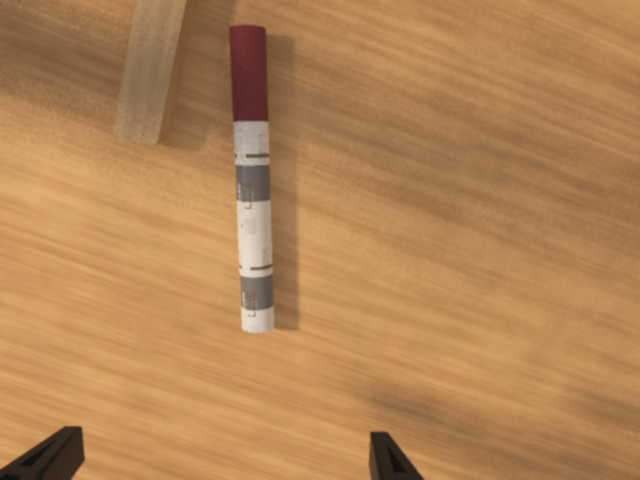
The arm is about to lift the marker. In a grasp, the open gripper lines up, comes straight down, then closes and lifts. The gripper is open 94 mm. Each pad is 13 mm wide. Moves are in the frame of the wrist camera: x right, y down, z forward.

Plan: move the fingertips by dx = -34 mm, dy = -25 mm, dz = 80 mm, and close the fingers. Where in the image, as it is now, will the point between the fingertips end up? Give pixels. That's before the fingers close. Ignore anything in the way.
[190, 325]

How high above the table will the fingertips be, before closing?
10 mm

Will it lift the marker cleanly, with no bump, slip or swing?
No

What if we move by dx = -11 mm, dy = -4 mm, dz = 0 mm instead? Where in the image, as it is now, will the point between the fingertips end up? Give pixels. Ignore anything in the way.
[192, 433]

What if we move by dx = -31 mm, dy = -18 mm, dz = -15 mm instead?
[113, 406]
